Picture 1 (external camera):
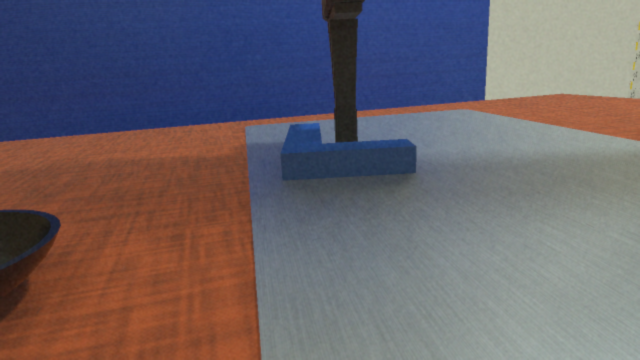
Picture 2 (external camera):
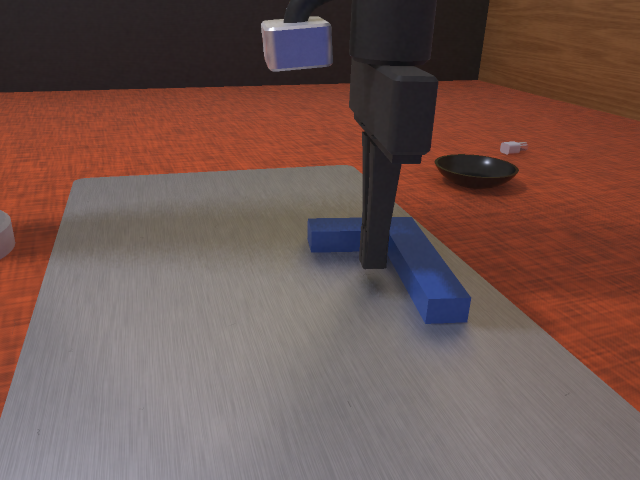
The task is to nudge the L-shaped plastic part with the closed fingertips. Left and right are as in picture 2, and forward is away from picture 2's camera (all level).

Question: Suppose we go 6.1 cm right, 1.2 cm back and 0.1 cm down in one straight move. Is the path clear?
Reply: No.
